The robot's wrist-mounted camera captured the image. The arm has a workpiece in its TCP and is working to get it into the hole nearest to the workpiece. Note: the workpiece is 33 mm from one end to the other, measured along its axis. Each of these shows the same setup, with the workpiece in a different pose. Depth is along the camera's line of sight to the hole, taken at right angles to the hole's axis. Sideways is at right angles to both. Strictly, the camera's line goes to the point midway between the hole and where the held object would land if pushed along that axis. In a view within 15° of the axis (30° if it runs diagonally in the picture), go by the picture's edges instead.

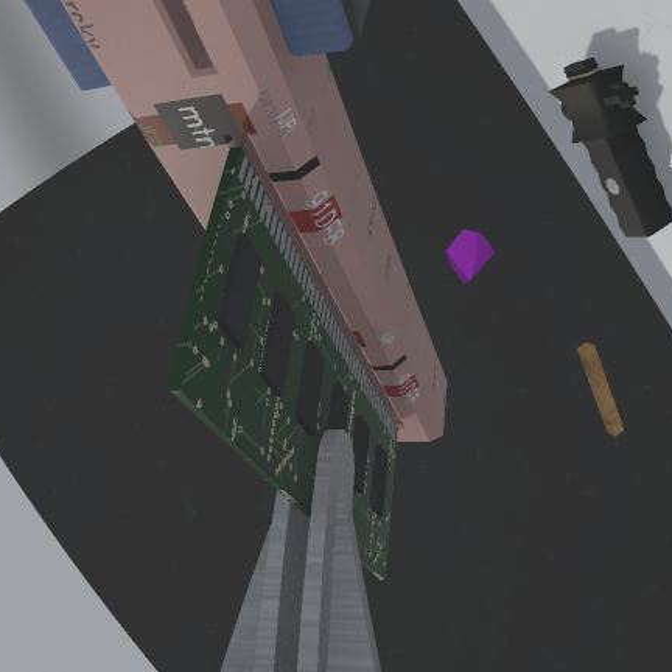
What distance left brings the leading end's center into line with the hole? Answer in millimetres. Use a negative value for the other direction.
0

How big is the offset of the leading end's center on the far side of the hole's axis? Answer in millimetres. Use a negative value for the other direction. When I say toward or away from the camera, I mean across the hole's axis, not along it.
0

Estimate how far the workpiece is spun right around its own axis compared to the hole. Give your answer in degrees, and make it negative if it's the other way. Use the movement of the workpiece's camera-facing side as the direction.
0

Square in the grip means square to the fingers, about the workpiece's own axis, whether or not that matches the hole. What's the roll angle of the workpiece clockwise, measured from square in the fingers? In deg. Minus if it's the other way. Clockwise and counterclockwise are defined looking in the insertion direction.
0

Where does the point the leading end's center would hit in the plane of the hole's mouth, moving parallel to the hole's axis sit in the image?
(334, 317)

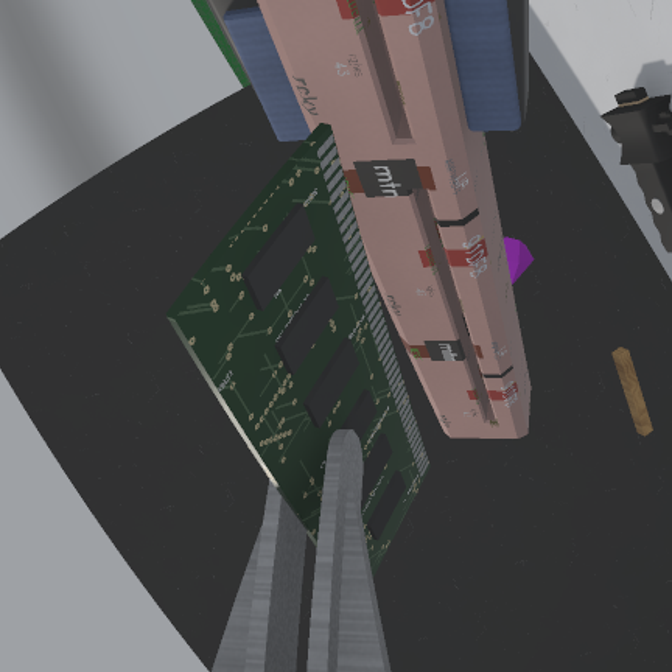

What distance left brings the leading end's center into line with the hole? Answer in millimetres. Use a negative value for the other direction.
-14

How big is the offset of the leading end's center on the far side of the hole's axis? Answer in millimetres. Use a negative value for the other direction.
-23

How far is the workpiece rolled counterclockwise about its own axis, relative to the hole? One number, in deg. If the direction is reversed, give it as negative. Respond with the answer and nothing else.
0

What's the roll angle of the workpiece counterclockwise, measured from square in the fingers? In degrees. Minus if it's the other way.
-2

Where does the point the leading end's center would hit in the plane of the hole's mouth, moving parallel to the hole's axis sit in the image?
(397, 265)

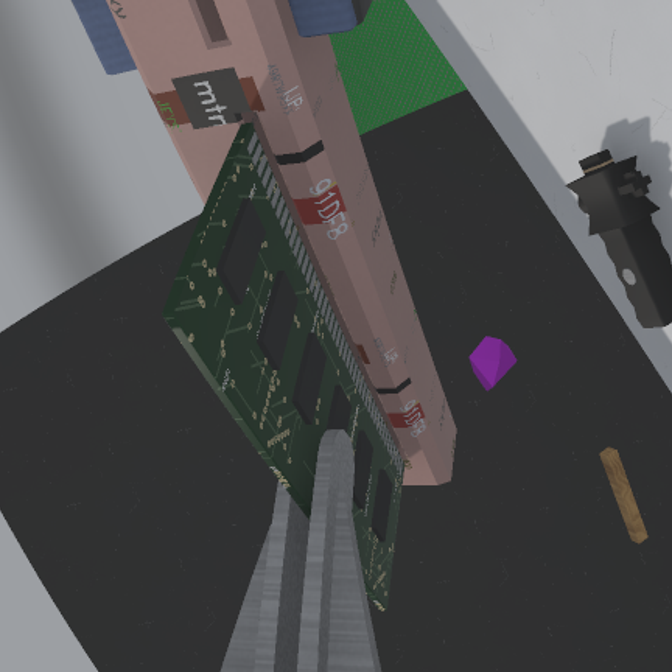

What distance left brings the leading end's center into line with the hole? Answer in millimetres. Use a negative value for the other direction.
0

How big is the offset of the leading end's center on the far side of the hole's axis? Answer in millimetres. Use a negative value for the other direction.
0

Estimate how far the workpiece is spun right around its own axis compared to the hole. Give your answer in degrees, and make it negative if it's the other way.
0

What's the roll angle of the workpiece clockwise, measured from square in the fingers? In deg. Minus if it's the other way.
-2

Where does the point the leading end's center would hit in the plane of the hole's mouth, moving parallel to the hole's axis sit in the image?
(339, 328)

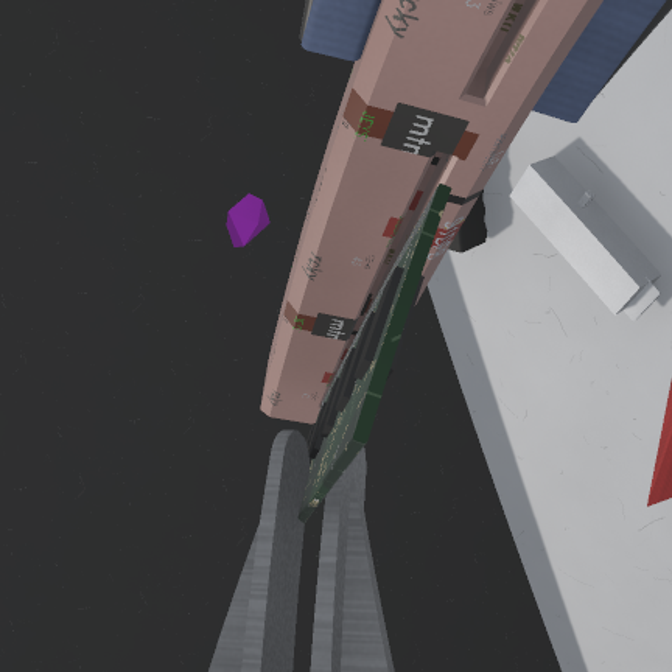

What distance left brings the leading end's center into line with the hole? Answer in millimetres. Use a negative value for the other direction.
0

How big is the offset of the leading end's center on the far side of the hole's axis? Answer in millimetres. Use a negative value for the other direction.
-8

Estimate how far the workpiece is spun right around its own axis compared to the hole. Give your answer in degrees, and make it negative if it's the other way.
1

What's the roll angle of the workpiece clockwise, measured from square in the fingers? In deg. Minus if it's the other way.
27

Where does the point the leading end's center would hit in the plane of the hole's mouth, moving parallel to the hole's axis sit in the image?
(372, 291)

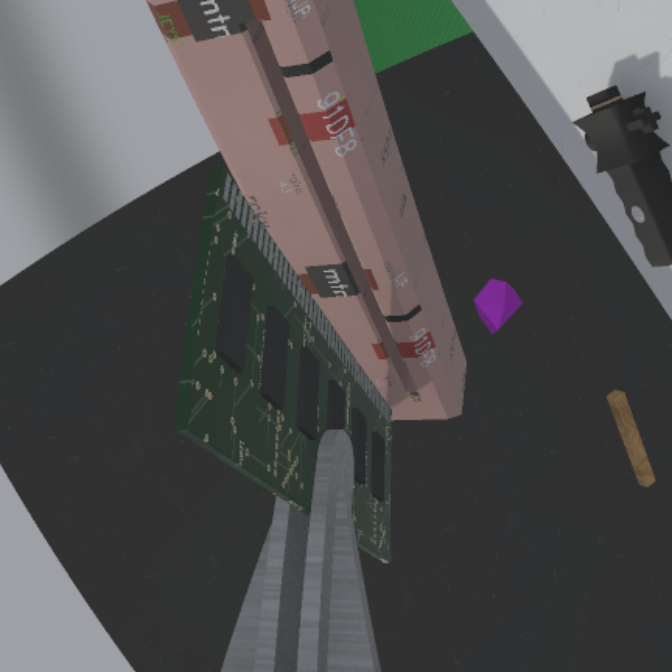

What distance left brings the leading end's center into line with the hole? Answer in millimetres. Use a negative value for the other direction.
-1

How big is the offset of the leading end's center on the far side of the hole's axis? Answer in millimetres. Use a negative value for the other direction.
8

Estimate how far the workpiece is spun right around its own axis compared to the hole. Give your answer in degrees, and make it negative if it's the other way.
2

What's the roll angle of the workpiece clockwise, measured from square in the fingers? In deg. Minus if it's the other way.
0

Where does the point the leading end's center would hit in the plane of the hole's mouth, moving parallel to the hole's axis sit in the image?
(334, 278)

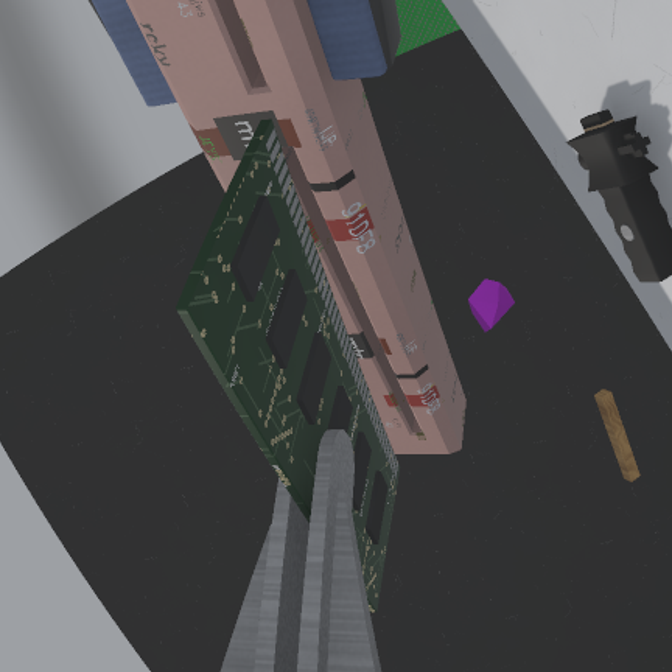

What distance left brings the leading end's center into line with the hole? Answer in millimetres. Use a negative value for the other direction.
-3

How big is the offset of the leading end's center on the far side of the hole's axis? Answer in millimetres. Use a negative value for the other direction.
-10

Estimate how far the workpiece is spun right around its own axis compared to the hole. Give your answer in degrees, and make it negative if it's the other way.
1

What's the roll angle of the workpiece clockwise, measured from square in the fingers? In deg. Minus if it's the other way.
0

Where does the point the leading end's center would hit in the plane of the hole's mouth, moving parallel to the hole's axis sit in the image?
(351, 292)

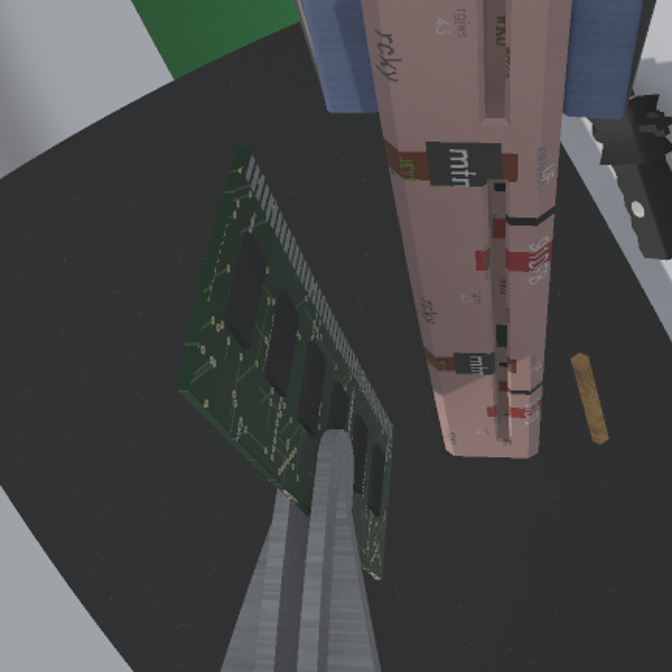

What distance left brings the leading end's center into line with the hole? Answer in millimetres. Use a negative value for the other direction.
-29

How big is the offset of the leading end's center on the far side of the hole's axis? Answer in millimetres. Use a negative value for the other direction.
-6

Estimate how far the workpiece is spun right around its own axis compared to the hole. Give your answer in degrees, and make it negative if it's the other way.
-4

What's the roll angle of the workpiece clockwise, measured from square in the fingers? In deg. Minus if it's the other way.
1

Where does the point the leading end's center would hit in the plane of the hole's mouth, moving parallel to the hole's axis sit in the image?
(336, 312)
